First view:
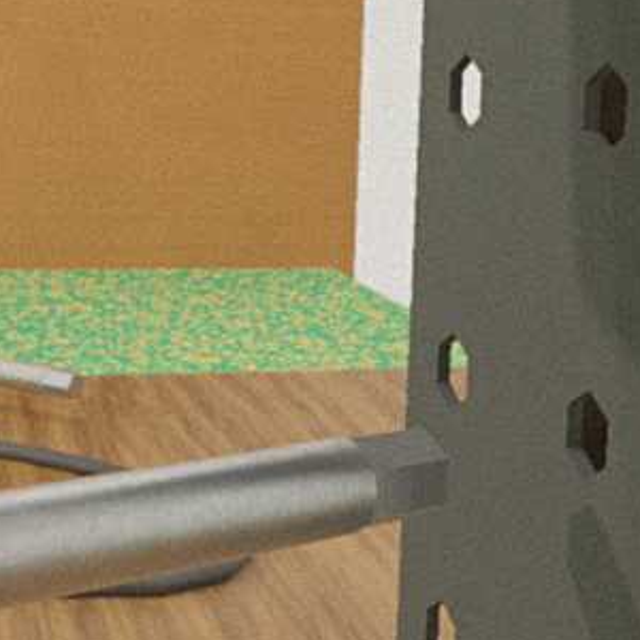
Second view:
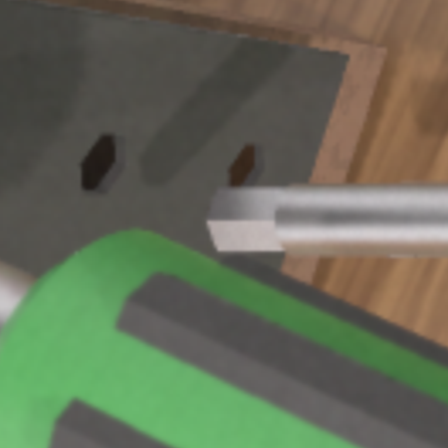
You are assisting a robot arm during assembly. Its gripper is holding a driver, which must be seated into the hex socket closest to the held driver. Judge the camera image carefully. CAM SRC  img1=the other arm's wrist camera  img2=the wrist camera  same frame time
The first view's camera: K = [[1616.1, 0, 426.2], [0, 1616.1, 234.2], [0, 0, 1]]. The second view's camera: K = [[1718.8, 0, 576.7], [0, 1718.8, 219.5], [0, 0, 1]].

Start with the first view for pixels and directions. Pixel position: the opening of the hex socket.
(586, 435)
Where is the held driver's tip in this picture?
(423, 471)
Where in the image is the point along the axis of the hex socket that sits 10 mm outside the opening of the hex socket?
(494, 441)
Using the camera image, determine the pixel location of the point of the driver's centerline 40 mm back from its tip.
(47, 540)
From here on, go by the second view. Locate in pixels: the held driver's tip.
(224, 219)
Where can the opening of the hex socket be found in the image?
(103, 164)
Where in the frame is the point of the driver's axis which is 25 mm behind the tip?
(407, 219)
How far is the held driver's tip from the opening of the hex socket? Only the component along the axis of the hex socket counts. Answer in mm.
16.8 mm
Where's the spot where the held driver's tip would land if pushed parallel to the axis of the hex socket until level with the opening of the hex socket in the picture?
(115, 171)
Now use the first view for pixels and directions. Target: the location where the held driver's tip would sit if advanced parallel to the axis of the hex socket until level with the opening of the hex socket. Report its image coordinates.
(581, 459)
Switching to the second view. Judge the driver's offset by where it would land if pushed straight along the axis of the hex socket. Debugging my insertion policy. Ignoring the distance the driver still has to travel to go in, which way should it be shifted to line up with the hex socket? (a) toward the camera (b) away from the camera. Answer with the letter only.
a
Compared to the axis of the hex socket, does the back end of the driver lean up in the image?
yes
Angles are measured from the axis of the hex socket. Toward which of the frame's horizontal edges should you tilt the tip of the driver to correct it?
Toward the top edge
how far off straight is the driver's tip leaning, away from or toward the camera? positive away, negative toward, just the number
+7°
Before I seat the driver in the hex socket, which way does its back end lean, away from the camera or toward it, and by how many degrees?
Toward the camera, by 7 degrees.
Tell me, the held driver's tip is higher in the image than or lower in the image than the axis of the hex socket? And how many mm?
lower, 0.1 mm
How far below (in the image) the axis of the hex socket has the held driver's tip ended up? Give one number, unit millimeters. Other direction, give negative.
0.1
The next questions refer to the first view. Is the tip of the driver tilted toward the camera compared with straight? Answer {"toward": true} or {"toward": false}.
{"toward": false}
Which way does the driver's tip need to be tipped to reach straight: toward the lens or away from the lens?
Toward the lens, by 21°.
